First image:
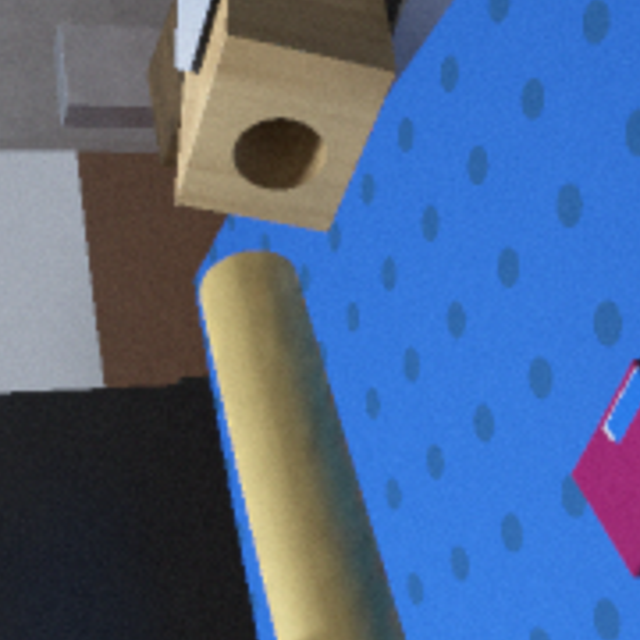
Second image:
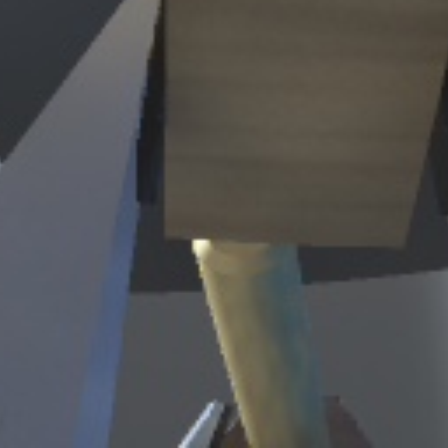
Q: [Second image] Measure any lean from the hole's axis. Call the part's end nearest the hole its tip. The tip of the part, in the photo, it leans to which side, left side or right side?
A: left

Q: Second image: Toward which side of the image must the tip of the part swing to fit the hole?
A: Right

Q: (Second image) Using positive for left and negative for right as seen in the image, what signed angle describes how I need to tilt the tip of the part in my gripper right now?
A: -10°

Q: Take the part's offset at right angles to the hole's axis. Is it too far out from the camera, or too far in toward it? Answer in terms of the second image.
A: Too far out from the camera, 1.8 mm.

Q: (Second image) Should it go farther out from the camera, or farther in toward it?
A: Farther in toward the camera, 1.8 mm.

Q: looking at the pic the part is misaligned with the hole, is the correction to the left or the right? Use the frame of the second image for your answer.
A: to the right

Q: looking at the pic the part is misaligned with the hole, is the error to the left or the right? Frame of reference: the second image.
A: to the left

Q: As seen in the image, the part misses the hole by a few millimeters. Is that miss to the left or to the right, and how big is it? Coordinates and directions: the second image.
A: To the left, 4.8 mm
